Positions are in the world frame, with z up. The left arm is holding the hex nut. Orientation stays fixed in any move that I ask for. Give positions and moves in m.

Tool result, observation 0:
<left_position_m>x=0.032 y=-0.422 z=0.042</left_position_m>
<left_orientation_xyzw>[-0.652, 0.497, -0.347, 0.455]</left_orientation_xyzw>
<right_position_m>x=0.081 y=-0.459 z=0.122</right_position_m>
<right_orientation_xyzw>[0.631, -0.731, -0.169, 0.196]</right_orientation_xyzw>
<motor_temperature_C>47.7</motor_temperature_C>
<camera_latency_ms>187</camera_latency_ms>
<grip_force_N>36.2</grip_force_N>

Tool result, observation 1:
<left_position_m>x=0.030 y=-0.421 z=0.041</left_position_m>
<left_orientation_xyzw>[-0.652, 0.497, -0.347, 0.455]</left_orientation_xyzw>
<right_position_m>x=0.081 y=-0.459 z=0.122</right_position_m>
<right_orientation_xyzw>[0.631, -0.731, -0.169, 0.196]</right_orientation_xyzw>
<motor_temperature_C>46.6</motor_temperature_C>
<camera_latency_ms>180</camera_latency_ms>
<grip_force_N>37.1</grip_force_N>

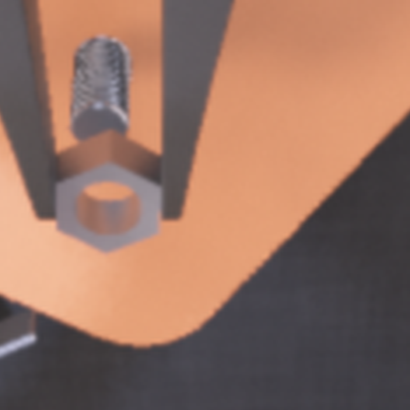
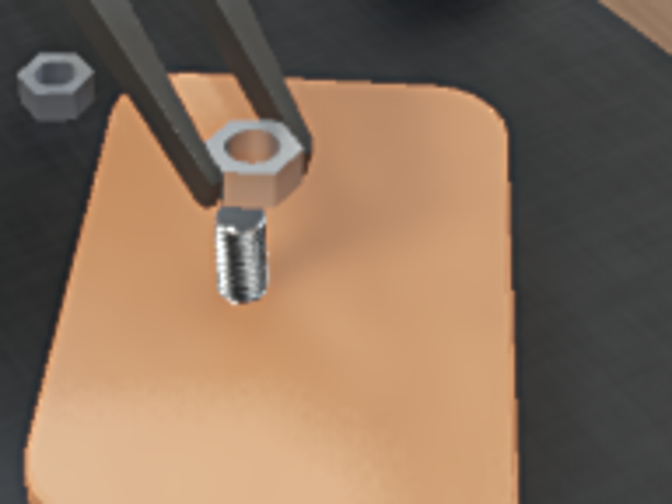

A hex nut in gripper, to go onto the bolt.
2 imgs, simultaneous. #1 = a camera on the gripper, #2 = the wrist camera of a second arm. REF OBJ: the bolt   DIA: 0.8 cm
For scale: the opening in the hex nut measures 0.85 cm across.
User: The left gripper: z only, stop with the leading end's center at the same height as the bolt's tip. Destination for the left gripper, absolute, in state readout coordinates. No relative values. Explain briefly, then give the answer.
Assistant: Now at x=0.030 y=-0.421 z=0.041
Move by x=0.000 y=0.000 z=-0.007
x: 0.030 + 0.000 = 0.030
y: -0.421 + 0.000 = -0.421
z: 0.041 - 0.007 = 0.034
Answer: x=0.030 y=-0.421 z=0.034
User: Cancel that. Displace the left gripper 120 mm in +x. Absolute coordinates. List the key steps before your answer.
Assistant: Now at x=0.030 y=-0.421 z=0.041
Move by x=0.120 y=0.000 z=0.000
x: 0.030 + 0.120 = 0.150
y: -0.421 + 0.000 = -0.421
z: 0.041 + 0.000 = 0.041
Answer: x=0.150 y=-0.421 z=0.041
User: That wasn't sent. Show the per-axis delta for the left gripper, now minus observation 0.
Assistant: x=-0.002 y=0.001 z=-0.001
